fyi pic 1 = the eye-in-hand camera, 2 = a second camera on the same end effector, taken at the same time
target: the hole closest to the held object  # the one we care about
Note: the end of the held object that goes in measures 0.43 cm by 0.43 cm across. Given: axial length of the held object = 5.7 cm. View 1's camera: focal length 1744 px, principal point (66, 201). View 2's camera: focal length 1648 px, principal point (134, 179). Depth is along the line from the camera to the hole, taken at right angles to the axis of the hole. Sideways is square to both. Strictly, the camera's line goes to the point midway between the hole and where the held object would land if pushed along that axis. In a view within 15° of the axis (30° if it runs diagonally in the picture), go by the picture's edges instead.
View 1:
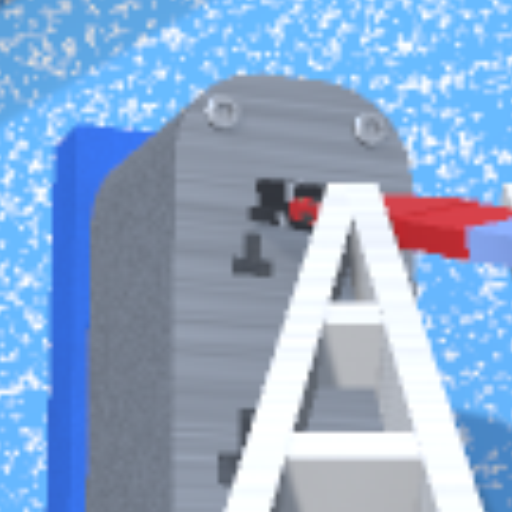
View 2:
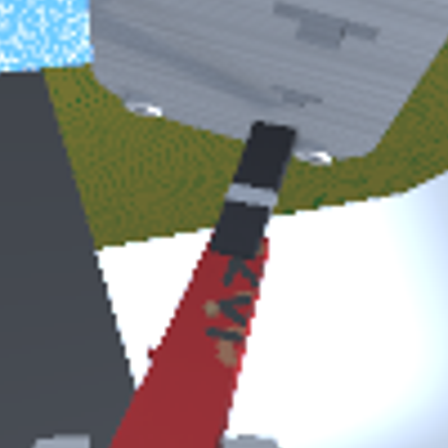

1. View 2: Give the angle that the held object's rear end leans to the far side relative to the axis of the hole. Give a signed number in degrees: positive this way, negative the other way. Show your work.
If it were straight, the held object would be seen about 76° from end-on
It's seen about 57° from end-on
Its rear end leans 76 - 57 = 19° to the near side, so its tip points to the far side
Final answer: -19
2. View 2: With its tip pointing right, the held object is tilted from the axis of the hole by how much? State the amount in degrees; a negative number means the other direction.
+3
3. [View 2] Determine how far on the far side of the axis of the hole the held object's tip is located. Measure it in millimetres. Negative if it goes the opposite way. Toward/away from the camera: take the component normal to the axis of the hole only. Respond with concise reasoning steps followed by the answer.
View 2: tip at (278, 136), hole at (294, 97)
View 1: tip at (264, 197), hole at (252, 254)
Let g be the gap along the axis, d the offset away from view 2's camera, and s the offset to the right in view 2
s ≈ -0.5 mm
In view 2 it looks 4.0 mm out along the axis: 0.96 g + 0.27 d = 4.0
In view 1 it looks -4.8 mm across the axis (down is positive): -0.86 d - 0.51 s = -4.8
Solving: g = 2.5 mm, d = 5.9 mm
Final answer: +5.9
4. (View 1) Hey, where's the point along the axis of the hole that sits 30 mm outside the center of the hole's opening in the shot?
(375, 184)
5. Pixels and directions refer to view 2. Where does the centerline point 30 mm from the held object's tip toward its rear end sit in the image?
(181, 409)
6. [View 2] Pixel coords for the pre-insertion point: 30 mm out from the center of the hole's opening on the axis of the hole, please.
(208, 409)
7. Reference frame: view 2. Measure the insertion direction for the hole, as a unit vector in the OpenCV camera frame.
[0.28, -0.94, 0.20]
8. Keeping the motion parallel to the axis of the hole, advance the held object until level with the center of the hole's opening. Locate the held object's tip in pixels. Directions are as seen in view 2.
(284, 112)
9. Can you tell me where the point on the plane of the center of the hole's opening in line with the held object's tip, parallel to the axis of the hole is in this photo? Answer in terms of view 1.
(255, 203)
